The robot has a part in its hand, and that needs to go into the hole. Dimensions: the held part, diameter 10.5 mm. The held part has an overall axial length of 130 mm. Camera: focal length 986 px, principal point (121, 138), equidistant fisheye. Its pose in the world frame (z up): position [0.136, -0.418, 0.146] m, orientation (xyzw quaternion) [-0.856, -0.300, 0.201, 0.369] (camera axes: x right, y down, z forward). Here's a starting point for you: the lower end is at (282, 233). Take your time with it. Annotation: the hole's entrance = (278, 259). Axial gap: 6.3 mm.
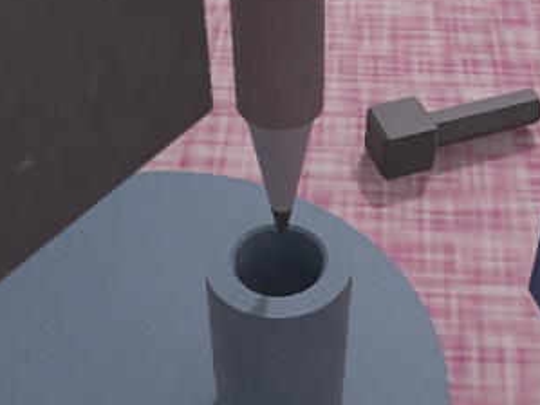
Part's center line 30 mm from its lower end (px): (278, 50)
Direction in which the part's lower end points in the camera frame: [0.12, 0.75, 0.65]
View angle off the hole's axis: 41.9°
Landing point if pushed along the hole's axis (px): (282, 264)
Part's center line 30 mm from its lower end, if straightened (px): (278, 50)
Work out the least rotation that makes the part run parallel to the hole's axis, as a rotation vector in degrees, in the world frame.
[0, 0, 0]
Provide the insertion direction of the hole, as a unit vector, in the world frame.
[0.00, 0.00, -1.00]
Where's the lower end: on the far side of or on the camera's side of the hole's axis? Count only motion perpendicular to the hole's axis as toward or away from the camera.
Camera's side
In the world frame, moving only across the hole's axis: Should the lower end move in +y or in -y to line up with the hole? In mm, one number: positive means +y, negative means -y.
0
